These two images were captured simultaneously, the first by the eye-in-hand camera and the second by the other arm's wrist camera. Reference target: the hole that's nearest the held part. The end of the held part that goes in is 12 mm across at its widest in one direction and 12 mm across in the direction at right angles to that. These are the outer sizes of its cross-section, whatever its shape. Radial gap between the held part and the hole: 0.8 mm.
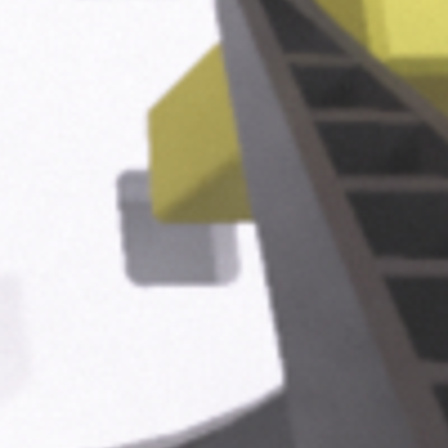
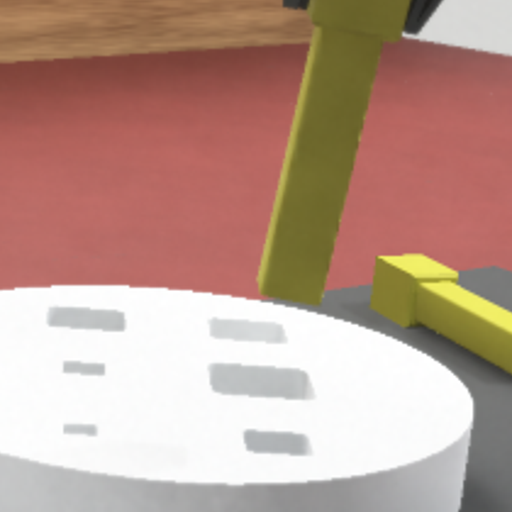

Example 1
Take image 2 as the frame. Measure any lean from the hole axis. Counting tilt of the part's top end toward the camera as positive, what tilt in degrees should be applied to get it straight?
-2.0°
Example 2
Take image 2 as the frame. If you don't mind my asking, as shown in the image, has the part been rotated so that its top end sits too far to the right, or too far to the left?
Its top end sits 6.5° too far to the right.
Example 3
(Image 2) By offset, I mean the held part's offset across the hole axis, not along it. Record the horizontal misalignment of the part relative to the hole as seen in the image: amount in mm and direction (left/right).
1 mm left
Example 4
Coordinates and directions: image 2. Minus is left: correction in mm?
1 mm
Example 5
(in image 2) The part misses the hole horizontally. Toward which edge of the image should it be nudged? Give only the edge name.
right
